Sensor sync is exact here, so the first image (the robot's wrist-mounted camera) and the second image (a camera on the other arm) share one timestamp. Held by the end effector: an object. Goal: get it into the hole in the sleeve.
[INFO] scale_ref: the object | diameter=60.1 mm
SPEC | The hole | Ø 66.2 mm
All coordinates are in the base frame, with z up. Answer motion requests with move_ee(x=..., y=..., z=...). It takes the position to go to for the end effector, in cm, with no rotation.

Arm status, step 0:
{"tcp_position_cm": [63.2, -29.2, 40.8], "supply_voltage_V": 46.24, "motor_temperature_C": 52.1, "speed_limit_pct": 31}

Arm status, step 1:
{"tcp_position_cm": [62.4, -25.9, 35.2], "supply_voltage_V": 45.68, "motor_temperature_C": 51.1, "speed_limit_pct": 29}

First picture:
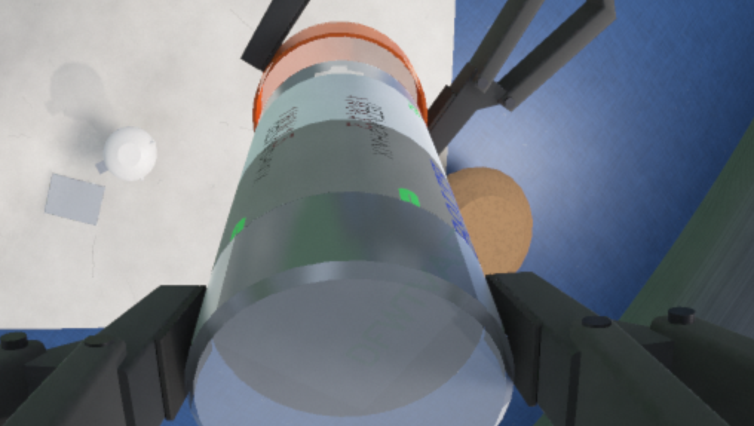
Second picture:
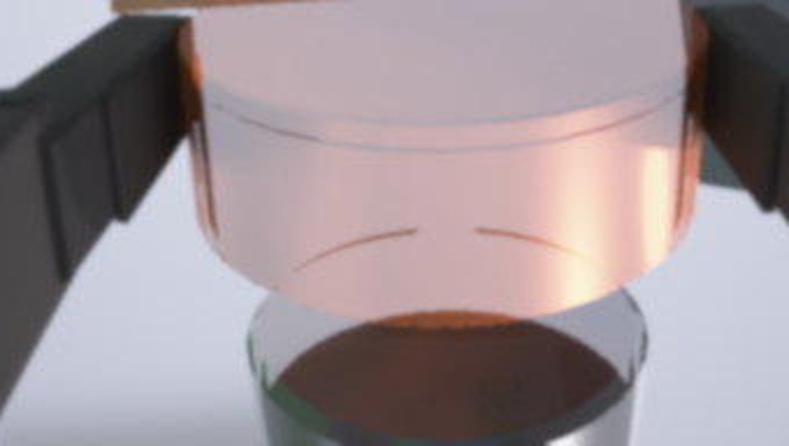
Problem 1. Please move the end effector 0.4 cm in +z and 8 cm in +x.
move_ee(x=70.4, y=-25.9, z=35.6)

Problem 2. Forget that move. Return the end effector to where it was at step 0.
move_ee(x=63.2, y=-29.2, z=40.8)
